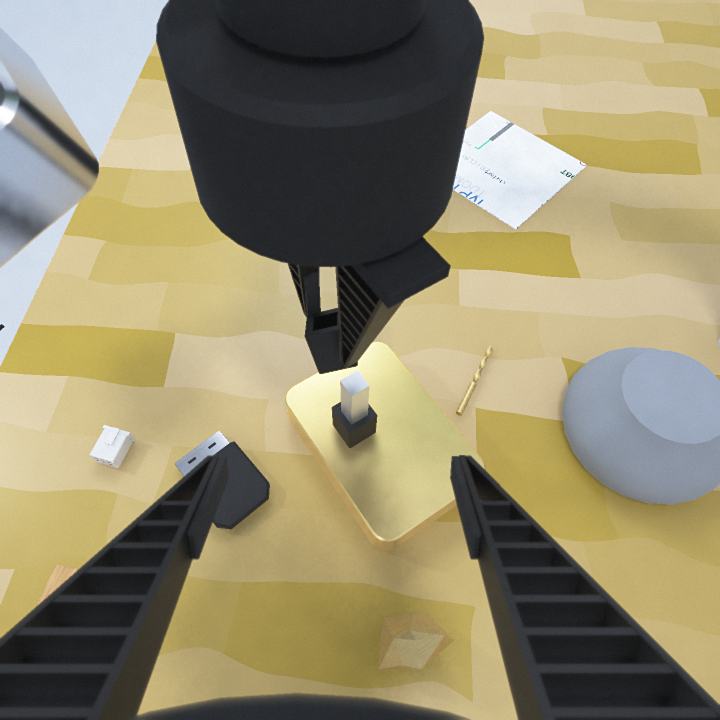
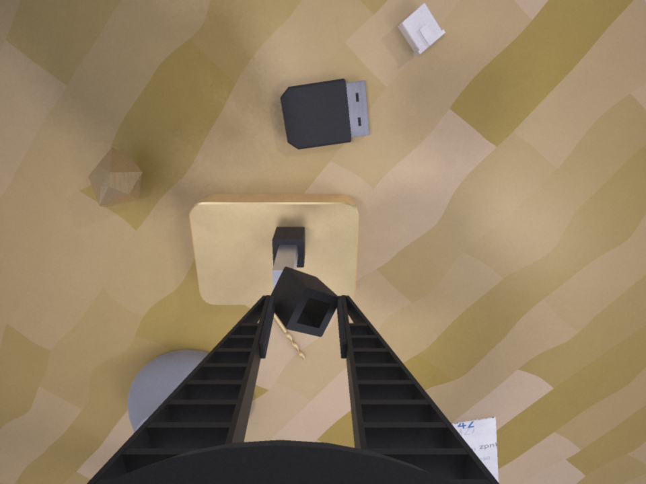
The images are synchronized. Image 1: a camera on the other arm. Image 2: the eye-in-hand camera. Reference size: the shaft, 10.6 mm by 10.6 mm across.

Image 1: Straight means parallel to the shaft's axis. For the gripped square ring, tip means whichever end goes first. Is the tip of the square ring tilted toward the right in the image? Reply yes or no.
yes
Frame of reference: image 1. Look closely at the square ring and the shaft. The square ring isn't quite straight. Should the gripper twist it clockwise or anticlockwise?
anticlockwise
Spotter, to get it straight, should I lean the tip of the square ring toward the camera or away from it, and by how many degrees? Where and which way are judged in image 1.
Away from the camera, 23°
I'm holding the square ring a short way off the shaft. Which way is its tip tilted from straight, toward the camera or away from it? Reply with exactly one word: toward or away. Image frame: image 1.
toward
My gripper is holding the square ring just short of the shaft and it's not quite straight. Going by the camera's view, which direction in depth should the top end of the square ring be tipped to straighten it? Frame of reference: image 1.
Toward the camera
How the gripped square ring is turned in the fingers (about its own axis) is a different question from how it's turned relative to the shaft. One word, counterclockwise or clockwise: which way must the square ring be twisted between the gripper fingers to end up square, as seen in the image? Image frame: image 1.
counterclockwise
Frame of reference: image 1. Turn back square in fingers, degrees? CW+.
-30°
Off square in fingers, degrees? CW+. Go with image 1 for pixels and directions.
+30°
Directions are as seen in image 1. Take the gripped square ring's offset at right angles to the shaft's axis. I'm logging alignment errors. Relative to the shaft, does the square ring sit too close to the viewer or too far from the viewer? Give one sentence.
It sits too far from the viewer.
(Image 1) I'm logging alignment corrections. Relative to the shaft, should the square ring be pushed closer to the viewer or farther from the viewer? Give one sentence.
It should be pushed closer to the viewer.
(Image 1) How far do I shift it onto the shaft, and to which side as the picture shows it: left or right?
8 mm to the right
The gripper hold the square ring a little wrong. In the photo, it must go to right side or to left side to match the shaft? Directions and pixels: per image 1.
Right side
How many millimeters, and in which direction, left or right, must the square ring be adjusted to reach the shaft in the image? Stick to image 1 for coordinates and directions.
8 mm, right
